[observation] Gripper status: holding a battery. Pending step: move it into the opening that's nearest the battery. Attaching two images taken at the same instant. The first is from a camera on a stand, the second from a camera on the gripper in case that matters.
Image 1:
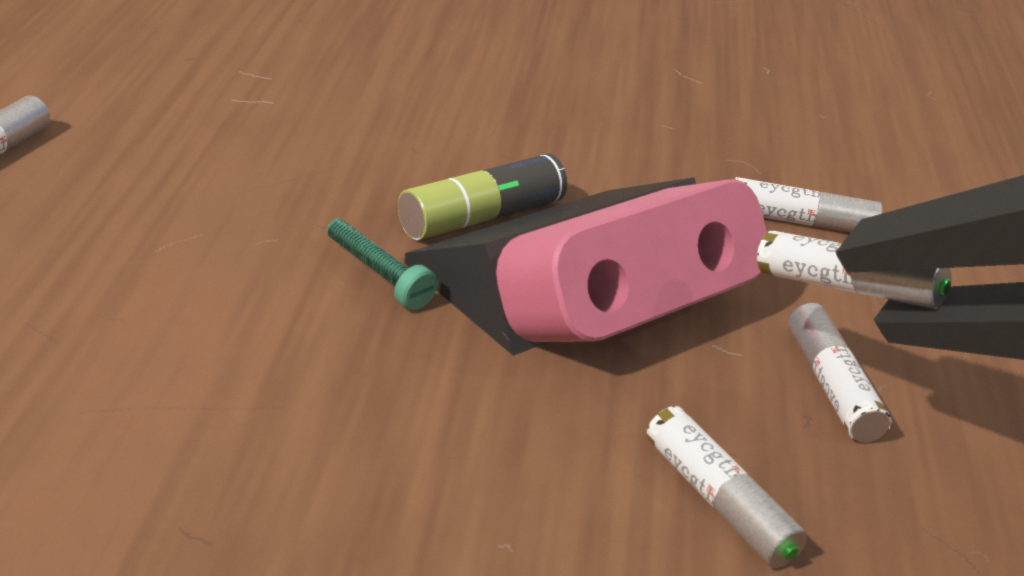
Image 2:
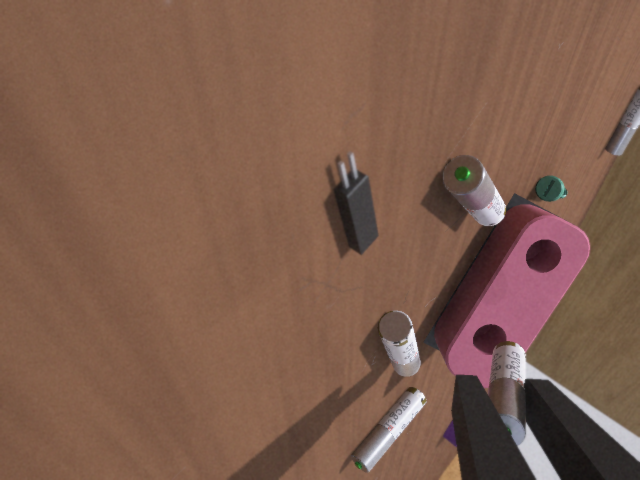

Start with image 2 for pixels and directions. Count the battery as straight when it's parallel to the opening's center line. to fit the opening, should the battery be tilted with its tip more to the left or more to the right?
left
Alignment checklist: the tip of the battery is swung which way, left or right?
right
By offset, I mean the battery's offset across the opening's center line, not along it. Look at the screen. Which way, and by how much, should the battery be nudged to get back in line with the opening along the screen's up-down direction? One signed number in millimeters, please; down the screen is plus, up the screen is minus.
+4.0 mm
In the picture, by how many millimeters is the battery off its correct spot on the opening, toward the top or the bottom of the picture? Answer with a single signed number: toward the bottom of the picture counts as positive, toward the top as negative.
-4.0 mm
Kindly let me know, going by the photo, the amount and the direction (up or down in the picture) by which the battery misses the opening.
Up, 4.0 mm
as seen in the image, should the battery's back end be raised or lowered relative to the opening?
it should be raised.
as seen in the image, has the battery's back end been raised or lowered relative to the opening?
it's been lowered.
